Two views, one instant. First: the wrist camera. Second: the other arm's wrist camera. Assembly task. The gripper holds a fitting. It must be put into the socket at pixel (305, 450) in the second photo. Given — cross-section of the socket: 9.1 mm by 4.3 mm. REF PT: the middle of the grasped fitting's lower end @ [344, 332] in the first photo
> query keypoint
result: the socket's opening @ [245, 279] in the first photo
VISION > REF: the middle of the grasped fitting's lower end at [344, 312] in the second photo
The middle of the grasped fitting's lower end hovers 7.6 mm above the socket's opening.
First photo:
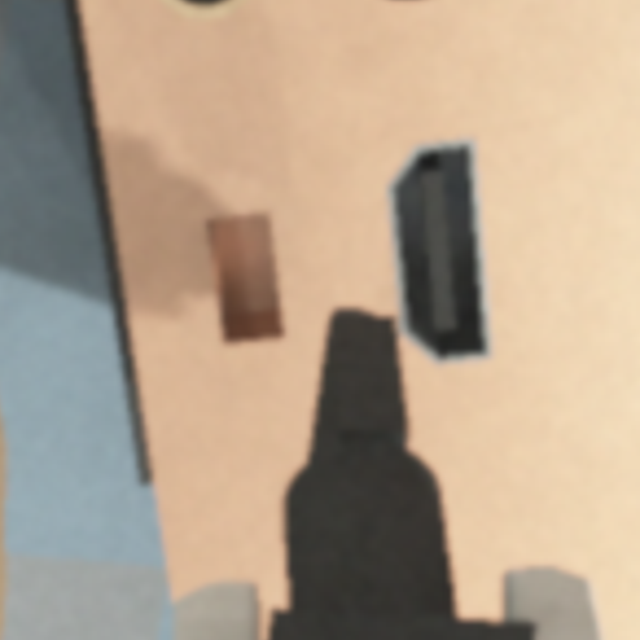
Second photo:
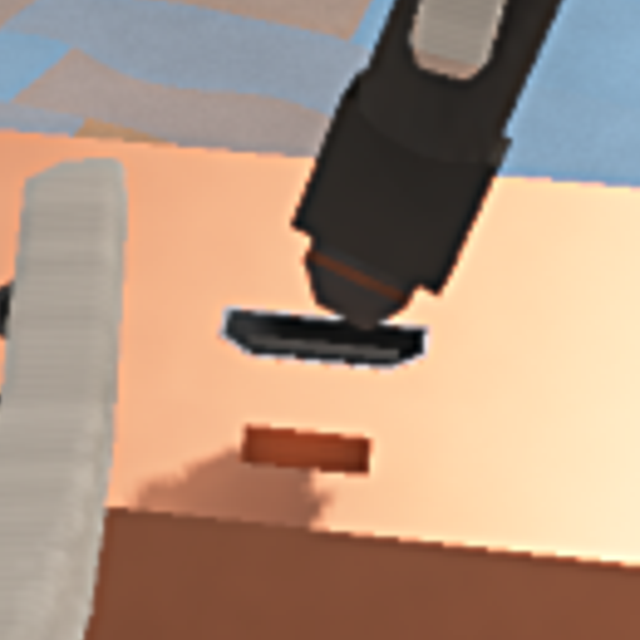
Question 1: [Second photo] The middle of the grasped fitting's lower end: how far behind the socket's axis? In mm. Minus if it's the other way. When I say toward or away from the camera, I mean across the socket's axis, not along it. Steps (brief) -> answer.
The second photo: tip at [344, 312], socket at [305, 450]
The first photo: tip at [344, 332], socket at [245, 279]
Let g be the gap along the axis, d the offset away from the second photo's camera, and s the offset to the right in the second photo
s ≈ 2.1 mm
In the second photo it looks 9.8 mm out along the axis: 0.77 g + 0.63 d = 9.8
In the first photo it looks 6.6 mm across the axis (right is positive): 0.97 d + 0.23 s = 6.6
Solving: g = 7.6 mm, d = 6.3 mm
Answer: 6.3
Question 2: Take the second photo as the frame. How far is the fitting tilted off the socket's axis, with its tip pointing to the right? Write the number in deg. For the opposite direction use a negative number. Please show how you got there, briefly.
Tip at [344, 312]
20 mm back along its center line: [441, 85]
If it were straight, that would be at [360, 71]
The difference has a component of 81.5 px to the right
At about 15.09 px/mm, that's 81.5 / 15.09 = 5.4 mm
Its rear end leans asin(5.4 / 20) = 16° that way, so its tip points to the left
Answer: -16
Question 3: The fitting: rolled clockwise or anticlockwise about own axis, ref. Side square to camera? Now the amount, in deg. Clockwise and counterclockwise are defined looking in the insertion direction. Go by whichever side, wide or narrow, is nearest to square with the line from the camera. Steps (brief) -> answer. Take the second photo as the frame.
Across its tip, its midline runs from [318, 300] to [370, 325]
Square to the camera, that would run from [318, 301] to [371, 323]
So it's rolled about 4° clockwise
Answer: 4° clockwise
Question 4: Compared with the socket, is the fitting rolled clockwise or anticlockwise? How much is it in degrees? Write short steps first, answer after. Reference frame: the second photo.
Across its tip, its midline runs from [318, 300] to [370, 325]
Matched to the socket, that would run from [317, 303] to [371, 321]
So it's rolled about 13° clockwise
Answer: 13° clockwise
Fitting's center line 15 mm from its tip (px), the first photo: [359, 480]
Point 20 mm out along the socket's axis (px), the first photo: [240, 391]
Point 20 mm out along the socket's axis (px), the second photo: [319, 216]
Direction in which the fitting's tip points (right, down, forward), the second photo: [-0.27, 0.78, 0.57]
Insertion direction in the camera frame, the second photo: [0.00, 0.83, 0.56]
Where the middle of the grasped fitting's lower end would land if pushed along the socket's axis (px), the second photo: [339, 397]
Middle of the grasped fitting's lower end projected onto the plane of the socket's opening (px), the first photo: [342, 292]
